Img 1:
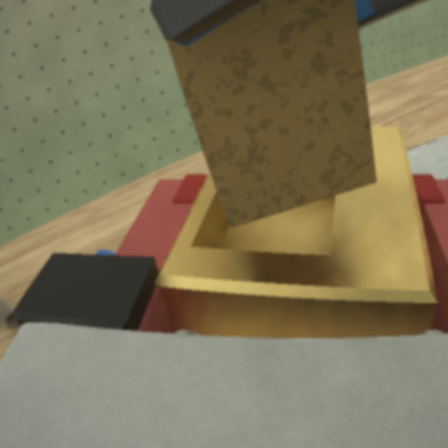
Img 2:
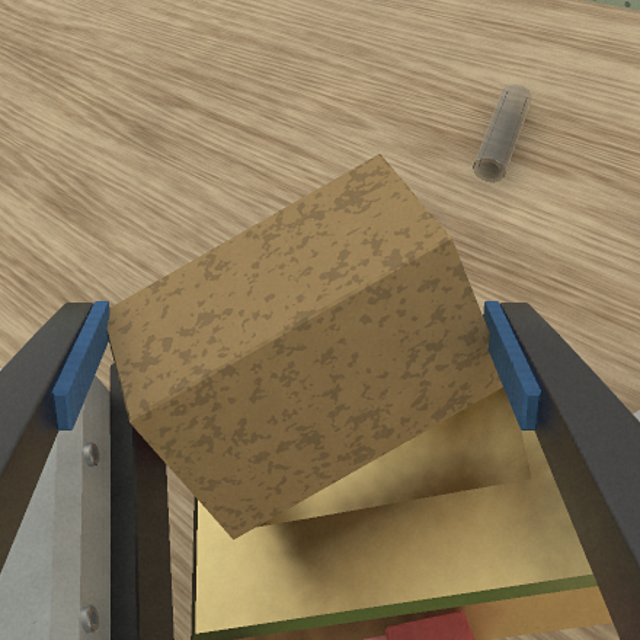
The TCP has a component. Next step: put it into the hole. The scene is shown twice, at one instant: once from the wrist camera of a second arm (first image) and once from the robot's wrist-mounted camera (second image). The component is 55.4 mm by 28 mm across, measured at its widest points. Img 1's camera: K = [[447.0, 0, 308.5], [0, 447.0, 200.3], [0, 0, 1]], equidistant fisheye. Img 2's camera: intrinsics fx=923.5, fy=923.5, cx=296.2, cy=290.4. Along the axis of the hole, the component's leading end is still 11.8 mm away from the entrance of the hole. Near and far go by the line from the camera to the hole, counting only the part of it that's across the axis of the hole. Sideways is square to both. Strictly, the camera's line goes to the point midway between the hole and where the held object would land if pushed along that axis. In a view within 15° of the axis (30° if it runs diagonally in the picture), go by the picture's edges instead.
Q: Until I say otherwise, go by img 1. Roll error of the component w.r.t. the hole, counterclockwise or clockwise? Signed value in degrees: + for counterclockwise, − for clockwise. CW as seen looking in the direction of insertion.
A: 20
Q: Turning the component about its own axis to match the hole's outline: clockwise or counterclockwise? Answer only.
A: clockwise
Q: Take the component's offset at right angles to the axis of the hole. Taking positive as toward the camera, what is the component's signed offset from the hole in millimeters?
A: +2.4 mm
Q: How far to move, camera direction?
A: 2.4 mm away from the camera.
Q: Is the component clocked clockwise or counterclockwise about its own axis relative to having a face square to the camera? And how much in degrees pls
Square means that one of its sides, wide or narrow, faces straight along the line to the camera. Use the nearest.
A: 5° counterclockwise
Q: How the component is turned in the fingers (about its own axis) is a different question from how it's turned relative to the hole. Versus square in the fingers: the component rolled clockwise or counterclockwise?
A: counterclockwise
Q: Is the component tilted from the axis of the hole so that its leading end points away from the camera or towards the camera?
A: away
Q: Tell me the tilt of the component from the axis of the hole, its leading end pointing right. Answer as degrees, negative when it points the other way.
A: 10
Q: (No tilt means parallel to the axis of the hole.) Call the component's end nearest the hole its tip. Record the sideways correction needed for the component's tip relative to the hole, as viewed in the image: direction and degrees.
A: Left, 10°
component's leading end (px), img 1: (273, 140)
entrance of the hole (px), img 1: (278, 179)
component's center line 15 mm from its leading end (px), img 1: (259, 81)
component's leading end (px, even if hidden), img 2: (343, 410)
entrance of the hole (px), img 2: (373, 436)
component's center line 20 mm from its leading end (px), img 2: (303, 343)
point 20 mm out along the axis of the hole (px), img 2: (344, 388)
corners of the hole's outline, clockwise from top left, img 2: (238, 400), (503, 345), (531, 479), (239, 530)
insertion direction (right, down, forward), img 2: [0.31, 0.56, 0.77]
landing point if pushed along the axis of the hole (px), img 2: (360, 437)
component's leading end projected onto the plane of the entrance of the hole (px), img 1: (275, 184)
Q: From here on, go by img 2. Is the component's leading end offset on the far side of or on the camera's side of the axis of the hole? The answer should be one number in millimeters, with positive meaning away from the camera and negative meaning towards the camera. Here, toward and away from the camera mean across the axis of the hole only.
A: 1.2
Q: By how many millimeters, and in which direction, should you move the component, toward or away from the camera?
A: 1.2 mm toward the camera
